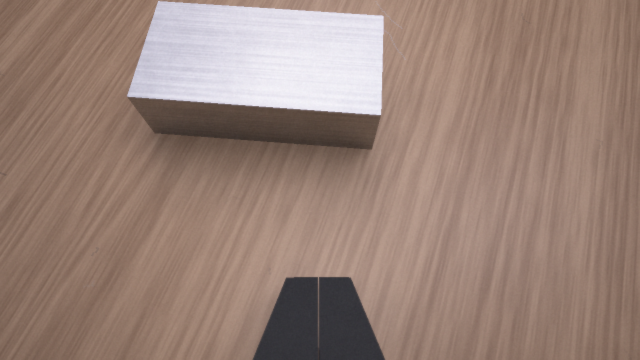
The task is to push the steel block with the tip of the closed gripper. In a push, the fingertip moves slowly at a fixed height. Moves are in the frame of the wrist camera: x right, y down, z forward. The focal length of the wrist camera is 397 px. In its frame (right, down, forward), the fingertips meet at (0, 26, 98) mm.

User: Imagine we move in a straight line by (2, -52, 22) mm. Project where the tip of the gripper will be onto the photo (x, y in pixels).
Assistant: (324, 93)

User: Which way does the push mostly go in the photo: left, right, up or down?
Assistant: up

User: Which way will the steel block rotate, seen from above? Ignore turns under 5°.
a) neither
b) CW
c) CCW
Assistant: c

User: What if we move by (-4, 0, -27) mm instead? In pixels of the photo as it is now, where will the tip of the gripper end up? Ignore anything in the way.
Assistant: (297, 326)

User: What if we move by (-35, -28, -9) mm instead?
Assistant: (161, 169)

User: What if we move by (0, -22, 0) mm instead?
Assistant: (318, 194)
